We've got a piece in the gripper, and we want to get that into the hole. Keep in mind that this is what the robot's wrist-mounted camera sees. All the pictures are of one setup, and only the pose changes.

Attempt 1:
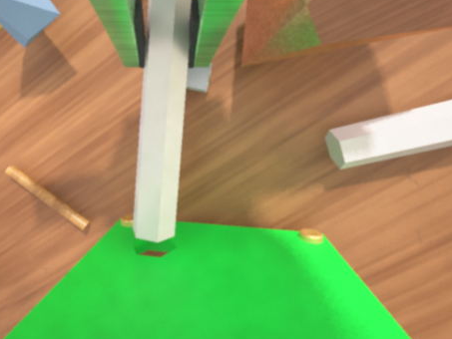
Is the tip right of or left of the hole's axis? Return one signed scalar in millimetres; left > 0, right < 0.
0.2

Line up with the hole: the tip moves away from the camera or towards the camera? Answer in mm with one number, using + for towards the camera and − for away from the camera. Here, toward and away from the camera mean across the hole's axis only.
0.2

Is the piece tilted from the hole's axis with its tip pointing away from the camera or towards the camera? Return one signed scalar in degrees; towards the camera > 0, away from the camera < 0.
-1

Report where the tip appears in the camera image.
(153, 231)

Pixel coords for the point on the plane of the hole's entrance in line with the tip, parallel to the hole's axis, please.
(153, 245)

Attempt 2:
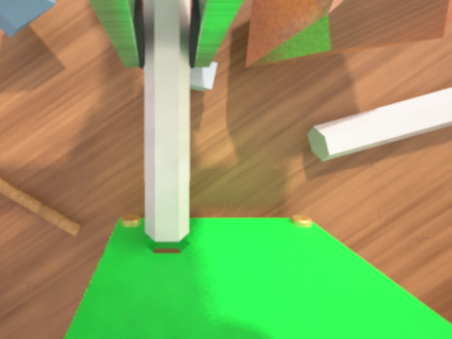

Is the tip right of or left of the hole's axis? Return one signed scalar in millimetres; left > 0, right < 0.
0.0

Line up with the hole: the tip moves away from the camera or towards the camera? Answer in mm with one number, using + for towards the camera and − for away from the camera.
0.0

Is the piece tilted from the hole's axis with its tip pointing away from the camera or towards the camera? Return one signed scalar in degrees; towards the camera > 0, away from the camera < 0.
0

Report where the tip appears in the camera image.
(166, 232)

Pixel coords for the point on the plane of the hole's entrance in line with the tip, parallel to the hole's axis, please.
(166, 243)

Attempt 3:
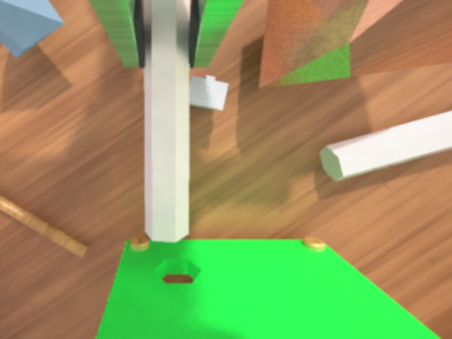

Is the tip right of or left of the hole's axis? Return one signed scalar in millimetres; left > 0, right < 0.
3.5

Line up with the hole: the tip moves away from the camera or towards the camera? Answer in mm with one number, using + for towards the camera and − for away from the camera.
2.4

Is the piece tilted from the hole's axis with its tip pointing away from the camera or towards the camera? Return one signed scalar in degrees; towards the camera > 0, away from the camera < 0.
0

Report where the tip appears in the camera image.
(166, 232)

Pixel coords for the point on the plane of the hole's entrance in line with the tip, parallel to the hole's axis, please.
(166, 265)

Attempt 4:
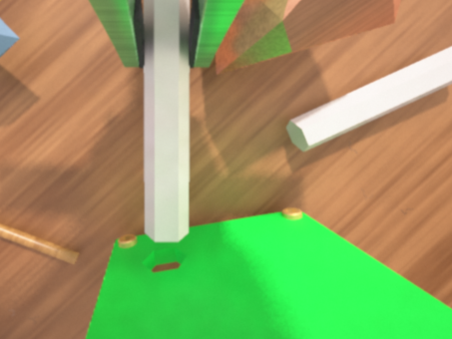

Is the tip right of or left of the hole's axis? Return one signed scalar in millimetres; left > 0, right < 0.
-1.8

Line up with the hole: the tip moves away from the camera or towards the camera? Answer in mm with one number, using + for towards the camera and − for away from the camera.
-0.9

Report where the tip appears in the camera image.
(166, 232)

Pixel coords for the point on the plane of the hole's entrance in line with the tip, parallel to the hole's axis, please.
(170, 259)

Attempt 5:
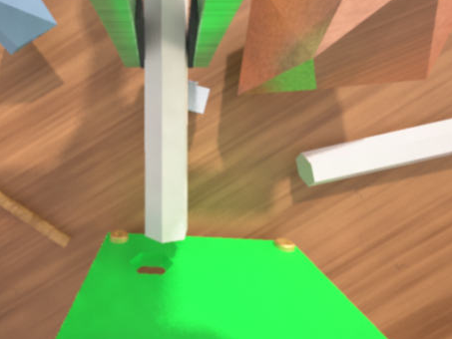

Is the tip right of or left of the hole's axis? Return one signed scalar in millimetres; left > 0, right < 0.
-4.3

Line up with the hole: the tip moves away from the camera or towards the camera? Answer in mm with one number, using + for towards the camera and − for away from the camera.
-2.6

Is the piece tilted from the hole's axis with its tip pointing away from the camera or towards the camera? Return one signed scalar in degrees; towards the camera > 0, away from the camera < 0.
0

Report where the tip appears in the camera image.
(166, 232)

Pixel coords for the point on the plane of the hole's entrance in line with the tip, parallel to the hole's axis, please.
(164, 267)

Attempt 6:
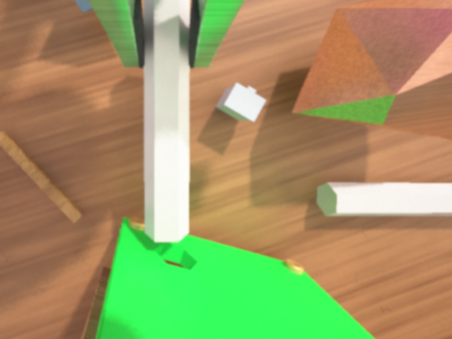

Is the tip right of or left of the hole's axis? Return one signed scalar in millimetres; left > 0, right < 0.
5.0

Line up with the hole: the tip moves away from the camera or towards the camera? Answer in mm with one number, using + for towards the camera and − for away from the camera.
-1.6

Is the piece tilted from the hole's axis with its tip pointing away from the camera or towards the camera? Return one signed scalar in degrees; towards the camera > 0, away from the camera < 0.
-5

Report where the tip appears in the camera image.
(166, 232)

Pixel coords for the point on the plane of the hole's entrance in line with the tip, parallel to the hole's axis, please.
(160, 252)

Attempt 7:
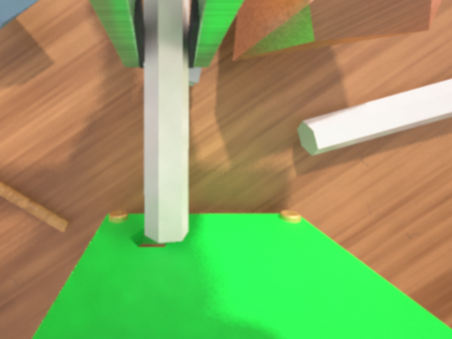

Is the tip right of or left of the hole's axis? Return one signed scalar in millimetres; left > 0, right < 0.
-4.4

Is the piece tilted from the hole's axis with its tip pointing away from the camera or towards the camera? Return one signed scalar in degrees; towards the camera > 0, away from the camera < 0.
0

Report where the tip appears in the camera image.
(166, 233)

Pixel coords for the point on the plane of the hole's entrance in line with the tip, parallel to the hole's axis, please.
(166, 237)

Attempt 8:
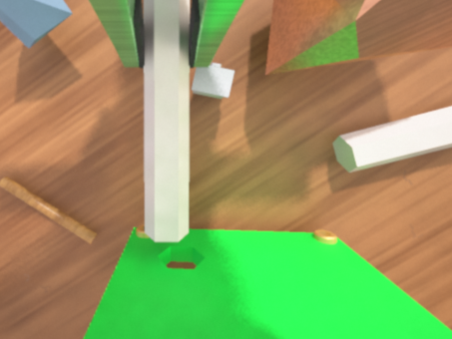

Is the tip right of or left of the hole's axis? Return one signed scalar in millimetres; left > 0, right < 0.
4.6

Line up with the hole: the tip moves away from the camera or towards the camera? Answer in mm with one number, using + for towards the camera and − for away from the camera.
2.1

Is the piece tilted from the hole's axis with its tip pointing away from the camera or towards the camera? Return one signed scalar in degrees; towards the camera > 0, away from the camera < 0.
0

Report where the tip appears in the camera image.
(166, 232)

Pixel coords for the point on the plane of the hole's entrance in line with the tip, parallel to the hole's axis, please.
(166, 253)
